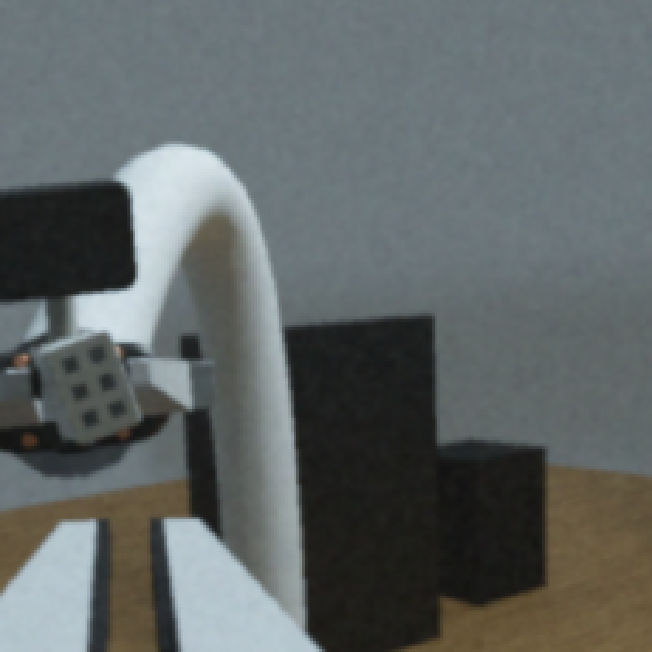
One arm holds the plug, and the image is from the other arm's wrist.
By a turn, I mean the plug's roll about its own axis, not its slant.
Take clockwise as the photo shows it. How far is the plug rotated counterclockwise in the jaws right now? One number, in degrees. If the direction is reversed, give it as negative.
+15

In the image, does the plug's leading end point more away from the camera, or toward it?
toward

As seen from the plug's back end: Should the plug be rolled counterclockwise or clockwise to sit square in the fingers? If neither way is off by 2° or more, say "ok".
counterclockwise

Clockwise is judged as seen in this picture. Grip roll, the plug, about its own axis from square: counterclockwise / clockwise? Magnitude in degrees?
counterclockwise, 15°

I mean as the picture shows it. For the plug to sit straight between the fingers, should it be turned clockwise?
yes
